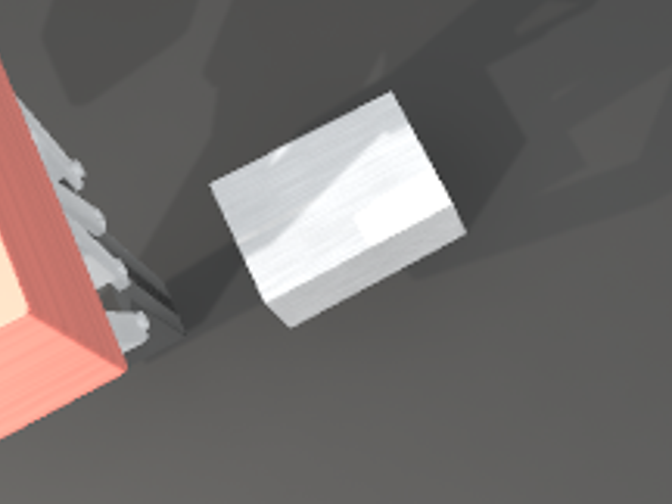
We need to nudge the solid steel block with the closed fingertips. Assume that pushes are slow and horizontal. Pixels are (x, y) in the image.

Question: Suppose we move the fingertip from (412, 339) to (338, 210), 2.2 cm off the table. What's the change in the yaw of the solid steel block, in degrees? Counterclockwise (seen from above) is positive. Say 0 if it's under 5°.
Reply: 0
